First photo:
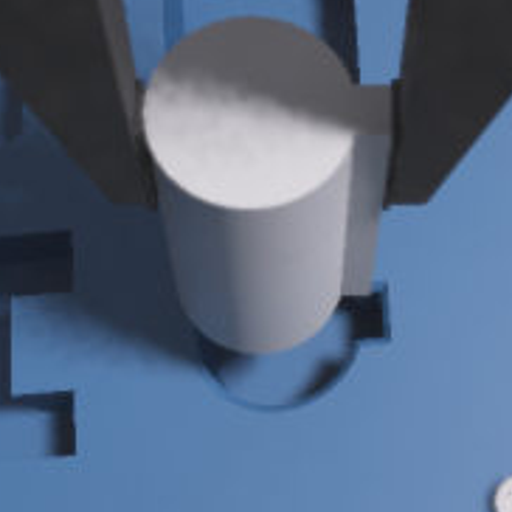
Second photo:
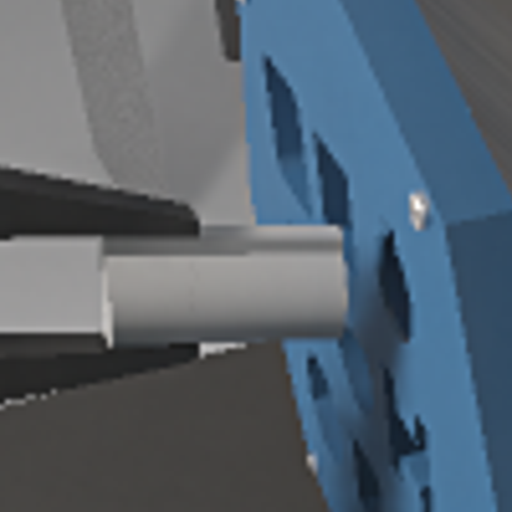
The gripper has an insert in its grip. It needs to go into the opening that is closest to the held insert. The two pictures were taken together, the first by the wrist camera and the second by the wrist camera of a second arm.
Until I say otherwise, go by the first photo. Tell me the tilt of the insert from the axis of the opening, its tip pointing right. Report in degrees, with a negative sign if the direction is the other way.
-10
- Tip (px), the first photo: (259, 274)
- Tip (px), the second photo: (336, 290)
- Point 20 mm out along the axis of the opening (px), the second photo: (300, 308)
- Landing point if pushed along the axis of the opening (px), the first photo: (276, 296)
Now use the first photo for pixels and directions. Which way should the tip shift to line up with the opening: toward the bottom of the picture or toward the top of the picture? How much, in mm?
Down, 3.4 mm
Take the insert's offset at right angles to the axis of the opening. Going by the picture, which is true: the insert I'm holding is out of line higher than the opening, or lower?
higher
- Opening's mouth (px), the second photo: (393, 288)
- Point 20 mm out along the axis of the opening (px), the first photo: (242, 283)
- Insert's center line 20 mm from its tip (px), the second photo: (237, 291)
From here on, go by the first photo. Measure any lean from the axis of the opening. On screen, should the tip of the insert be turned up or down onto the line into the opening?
up
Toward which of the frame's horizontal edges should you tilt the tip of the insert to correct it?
Toward the top edge
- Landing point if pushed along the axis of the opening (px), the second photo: (388, 279)
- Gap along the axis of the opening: 11.4 mm
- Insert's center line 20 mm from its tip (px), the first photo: (256, 211)
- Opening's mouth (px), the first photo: (273, 322)
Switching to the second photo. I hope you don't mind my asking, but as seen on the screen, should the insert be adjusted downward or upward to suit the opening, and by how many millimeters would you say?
Downward, 2.1 mm
